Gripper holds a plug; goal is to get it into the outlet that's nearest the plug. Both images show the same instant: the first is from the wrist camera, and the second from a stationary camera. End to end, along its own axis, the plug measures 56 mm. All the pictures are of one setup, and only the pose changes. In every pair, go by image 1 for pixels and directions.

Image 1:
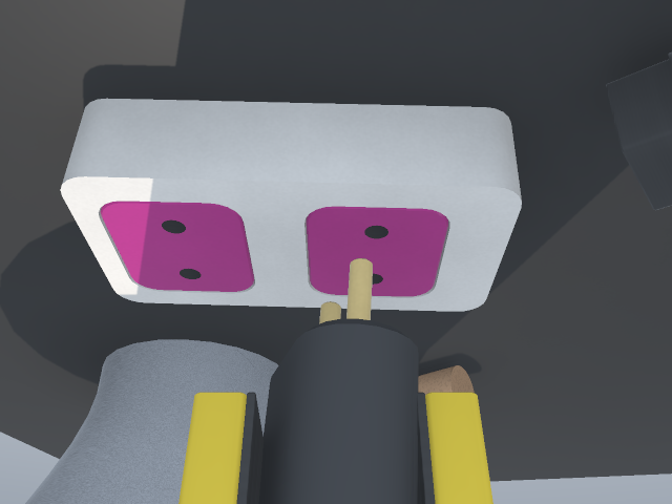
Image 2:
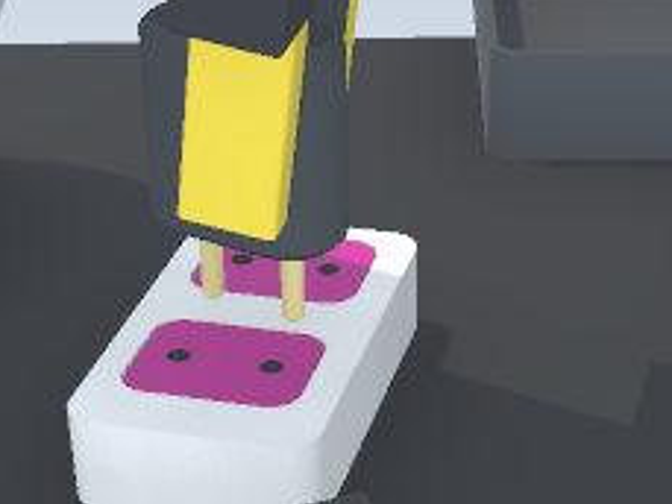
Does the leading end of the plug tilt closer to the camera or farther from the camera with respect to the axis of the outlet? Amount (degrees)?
0 degrees

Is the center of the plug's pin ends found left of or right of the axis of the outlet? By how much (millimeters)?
5.9 mm left
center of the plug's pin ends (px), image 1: [345, 285]
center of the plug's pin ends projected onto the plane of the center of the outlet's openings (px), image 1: [346, 245]
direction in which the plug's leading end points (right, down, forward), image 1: [0.07, -0.84, 0.53]

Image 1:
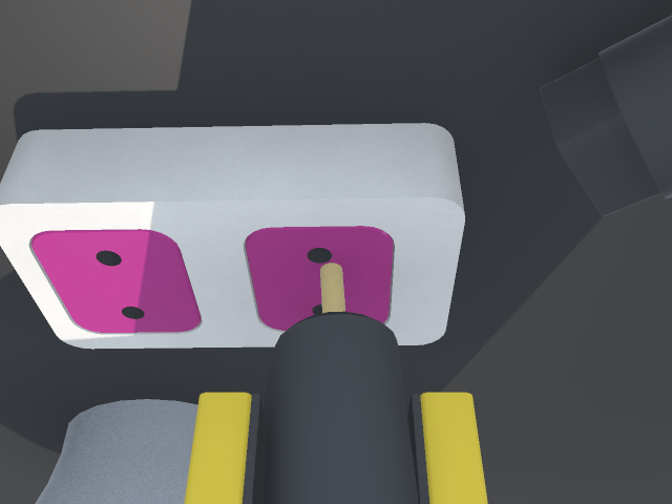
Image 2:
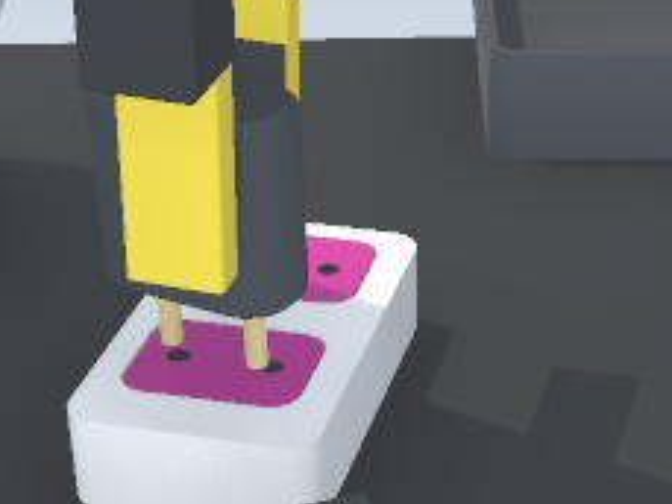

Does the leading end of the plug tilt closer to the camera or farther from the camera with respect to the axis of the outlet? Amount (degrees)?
1 degree farther

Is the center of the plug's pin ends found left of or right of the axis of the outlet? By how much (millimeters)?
0.3 mm right
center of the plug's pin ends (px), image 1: [322, 296]
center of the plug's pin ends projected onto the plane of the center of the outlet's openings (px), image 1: [322, 290]
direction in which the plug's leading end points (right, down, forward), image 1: [-0.06, -0.77, 0.64]
